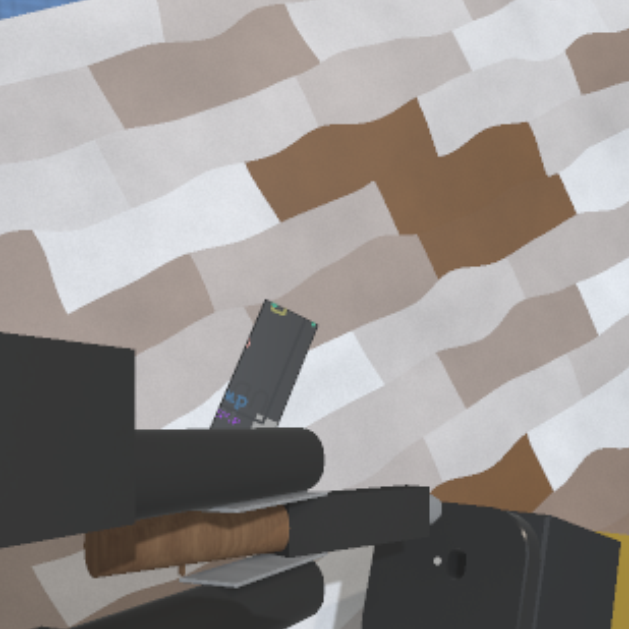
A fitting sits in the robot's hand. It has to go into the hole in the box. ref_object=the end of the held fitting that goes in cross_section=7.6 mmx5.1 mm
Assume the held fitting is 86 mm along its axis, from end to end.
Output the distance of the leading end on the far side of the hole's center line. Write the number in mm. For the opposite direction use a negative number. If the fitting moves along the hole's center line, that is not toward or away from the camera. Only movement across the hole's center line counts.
3.2
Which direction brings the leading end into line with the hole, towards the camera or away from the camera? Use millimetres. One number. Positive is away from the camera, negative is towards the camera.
-3.2
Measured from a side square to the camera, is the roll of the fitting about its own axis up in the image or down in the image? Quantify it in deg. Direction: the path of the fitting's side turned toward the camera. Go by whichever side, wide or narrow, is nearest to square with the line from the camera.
10° down
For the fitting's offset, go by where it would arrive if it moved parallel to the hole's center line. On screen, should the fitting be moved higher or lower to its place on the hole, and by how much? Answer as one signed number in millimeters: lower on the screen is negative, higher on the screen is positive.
-12.4 mm
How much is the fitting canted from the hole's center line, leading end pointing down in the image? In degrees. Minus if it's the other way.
-15
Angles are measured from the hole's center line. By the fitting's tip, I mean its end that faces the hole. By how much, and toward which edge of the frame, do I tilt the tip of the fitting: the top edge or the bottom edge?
15° toward the bottom edge
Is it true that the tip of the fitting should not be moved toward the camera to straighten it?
Yes
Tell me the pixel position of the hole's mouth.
(456, 564)
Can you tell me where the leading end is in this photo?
(436, 508)
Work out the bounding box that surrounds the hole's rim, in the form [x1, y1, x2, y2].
[446, 548, 466, 579]
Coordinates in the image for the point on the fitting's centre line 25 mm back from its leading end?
(361, 516)
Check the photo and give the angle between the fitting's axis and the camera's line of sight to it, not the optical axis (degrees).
43
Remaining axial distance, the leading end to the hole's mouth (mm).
10.1 mm
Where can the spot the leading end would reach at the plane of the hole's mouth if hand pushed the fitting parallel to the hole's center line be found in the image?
(456, 514)
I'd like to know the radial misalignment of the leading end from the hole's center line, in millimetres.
12.8
